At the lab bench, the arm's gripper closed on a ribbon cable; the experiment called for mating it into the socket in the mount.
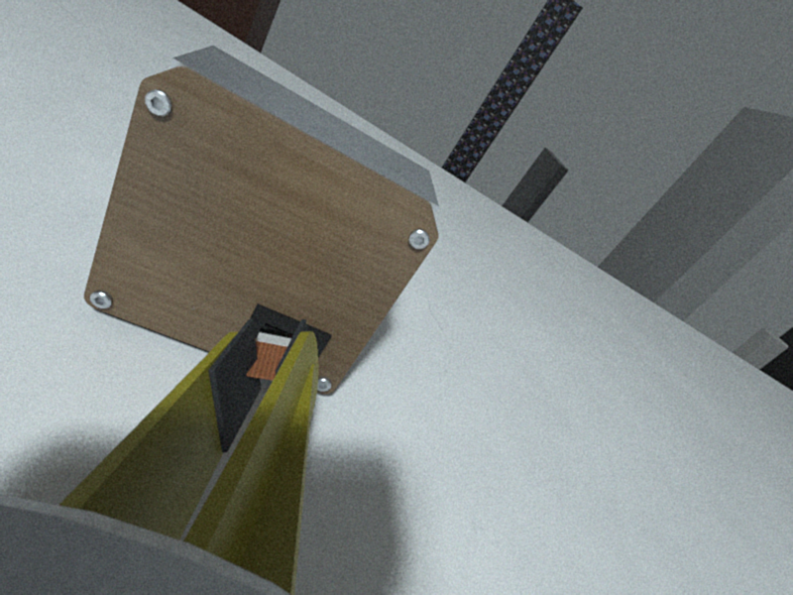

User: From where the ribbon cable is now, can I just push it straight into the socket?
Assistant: No. Tilt the ribbon cable's tail end 16 degrees to the far side, pivoting on its leading end. Twist it 13 degrees clockwise, as seen from its tail end. Shift the ribbon cable 1 mm right and 5 mm to the far side. Then guide it straight in.

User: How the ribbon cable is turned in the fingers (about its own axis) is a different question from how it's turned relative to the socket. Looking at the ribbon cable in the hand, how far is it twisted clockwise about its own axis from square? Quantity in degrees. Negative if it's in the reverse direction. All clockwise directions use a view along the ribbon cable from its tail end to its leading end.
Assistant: +16
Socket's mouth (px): (287, 335)
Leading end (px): (284, 333)
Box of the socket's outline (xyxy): [263, 323, 310, 345]
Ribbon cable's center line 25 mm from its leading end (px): (276, 368)
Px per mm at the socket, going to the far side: 2.3
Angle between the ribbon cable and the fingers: 9 degrees
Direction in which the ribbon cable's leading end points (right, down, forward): [-0.15, -0.32, 0.94]
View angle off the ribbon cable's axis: 23 degrees
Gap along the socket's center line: 5 mm
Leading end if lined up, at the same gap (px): (284, 344)
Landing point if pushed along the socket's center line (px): (286, 324)
